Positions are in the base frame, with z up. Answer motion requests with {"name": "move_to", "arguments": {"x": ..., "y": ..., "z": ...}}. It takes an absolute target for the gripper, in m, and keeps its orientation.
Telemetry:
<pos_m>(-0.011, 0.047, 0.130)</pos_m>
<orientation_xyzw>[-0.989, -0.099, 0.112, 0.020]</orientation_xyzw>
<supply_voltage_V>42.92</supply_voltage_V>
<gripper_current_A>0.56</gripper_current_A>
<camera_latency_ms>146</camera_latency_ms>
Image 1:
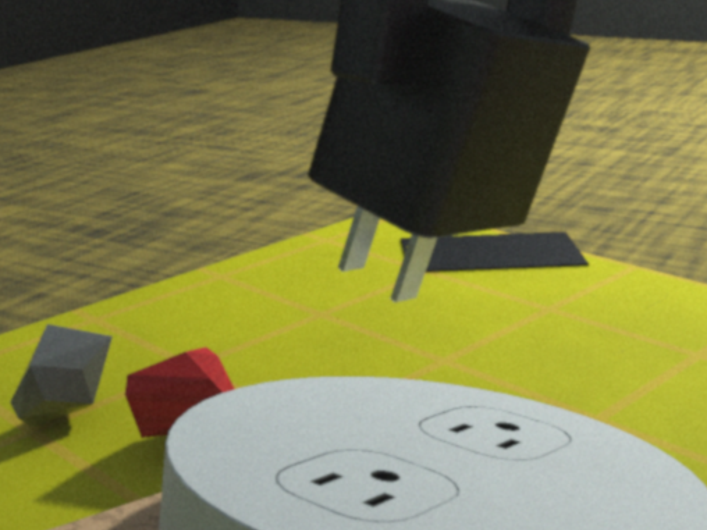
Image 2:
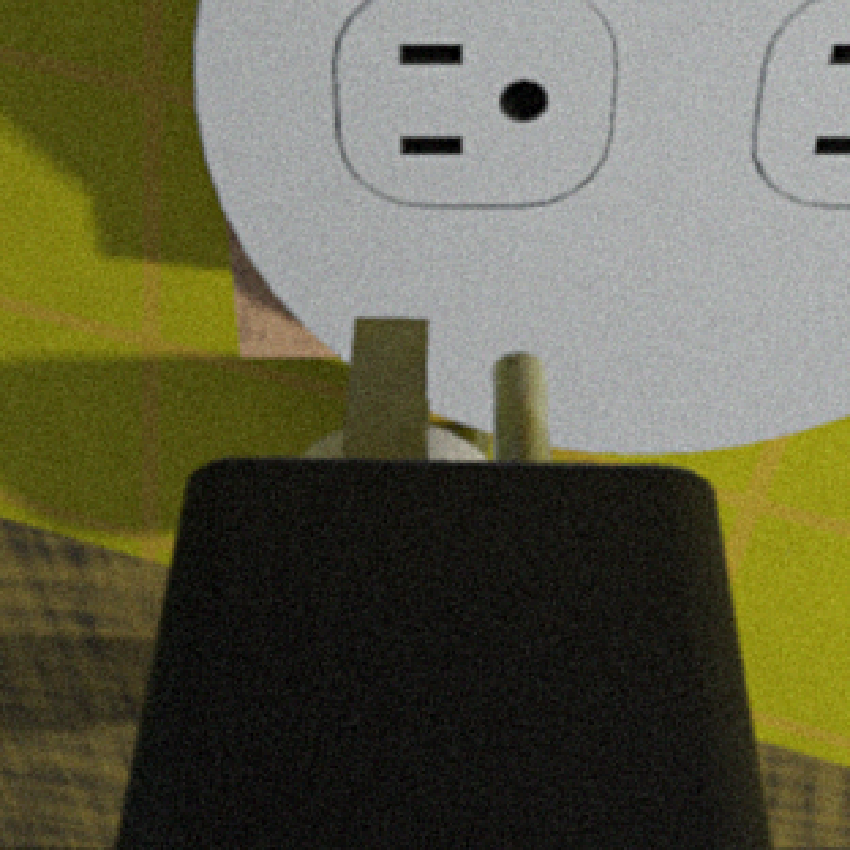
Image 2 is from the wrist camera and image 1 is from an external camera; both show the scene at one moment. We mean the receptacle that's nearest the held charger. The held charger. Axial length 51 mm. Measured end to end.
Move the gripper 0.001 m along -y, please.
{"name": "move_to", "arguments": {"x": -0.011, "y": 0.046, "z": 0.130}}
